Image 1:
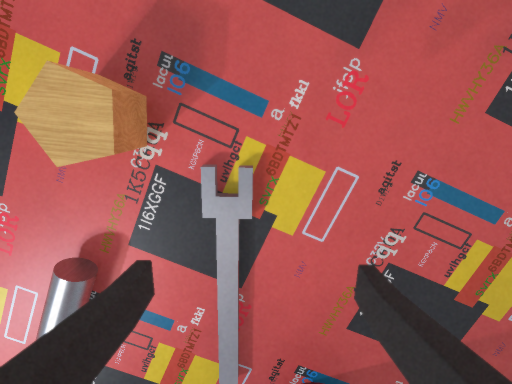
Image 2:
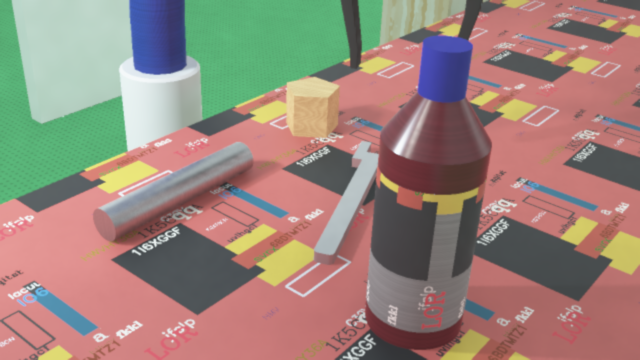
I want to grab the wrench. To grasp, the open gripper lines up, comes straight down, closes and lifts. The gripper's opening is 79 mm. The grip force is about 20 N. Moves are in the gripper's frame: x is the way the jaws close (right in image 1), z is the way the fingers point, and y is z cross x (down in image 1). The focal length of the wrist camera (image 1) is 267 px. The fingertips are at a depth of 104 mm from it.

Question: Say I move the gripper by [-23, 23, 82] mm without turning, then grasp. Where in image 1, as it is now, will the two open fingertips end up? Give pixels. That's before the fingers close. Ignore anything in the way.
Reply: [167, 239] and [279, 241]

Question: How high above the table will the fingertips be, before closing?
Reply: 15 mm

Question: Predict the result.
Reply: The fingers miss it, and close on air.
